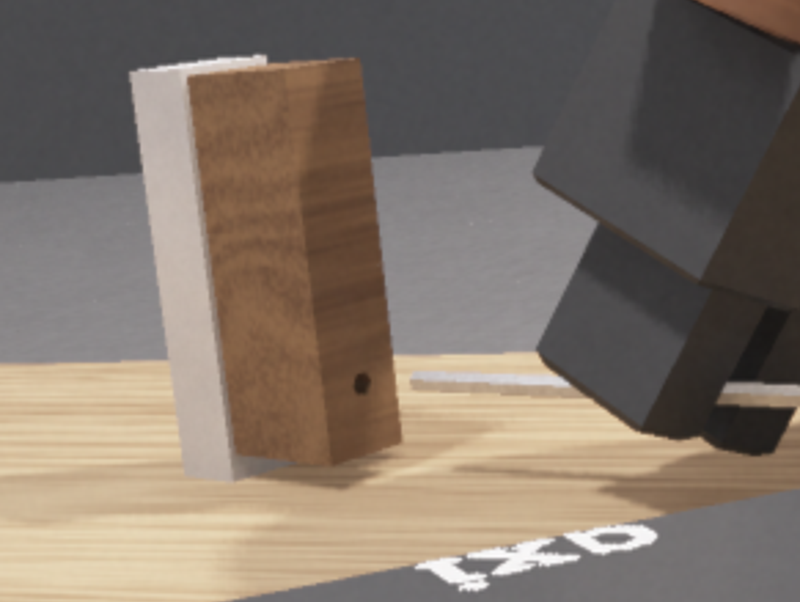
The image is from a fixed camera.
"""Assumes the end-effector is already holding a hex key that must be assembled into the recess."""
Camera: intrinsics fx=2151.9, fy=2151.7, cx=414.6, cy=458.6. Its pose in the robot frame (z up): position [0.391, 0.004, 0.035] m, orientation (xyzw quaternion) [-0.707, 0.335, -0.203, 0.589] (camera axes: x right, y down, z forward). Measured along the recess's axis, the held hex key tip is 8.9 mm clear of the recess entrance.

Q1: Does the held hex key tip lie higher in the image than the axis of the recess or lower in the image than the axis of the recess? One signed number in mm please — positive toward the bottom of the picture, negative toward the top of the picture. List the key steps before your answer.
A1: Tip at (414, 380), recess at (362, 384)
Gap along the axis ≈ 8.9 mm
Pushed straight in, it lands at (375, 377)
Its miss has a component of 8.0 px toward the top of the picture
Scale that way ≈ 6.24 px/mm
Offset = 8.0 / 6.24 = 1.3 mm
Final answer: -1.3
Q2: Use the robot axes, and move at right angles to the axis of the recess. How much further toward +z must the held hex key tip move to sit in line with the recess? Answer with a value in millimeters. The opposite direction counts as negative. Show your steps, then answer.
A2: Move toward the bottom of the picture ≈ 1.3 mm, along [-0.26, 0.00, -0.96]
Move further from the camera ≈ -2.8 mm, along [0.96, 0.00, -0.26]
z: 1.3 × -0.96 + -2.8 × -0.26 = -0.5 mm
Final answer: -0.5
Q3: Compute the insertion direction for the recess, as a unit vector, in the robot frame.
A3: [0.00, 1.00, 0.00]
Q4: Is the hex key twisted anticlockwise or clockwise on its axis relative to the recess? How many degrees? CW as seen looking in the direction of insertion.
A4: Unclear from this view: somewhere between 32° clockwise and 9° anticlockwise. I'd look again from closer, or from another side.
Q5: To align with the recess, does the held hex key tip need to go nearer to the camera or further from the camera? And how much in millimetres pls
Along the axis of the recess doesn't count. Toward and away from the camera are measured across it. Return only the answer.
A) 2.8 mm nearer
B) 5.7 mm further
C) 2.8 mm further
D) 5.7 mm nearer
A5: A
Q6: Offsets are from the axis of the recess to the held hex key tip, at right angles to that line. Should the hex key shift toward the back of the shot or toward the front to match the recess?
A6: Toward the front
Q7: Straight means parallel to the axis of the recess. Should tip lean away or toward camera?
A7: away
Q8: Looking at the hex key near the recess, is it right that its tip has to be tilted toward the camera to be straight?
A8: No
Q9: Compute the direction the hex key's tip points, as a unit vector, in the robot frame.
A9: [-0.17, 0.99, 0.01]
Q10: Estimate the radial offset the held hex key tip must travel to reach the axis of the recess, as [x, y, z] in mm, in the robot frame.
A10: [-3.0, 0.0, -0.5]
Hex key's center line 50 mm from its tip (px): (697, 392)
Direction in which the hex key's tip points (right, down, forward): [-0.82, -0.06, 0.57]
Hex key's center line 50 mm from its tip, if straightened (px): (665, 400)
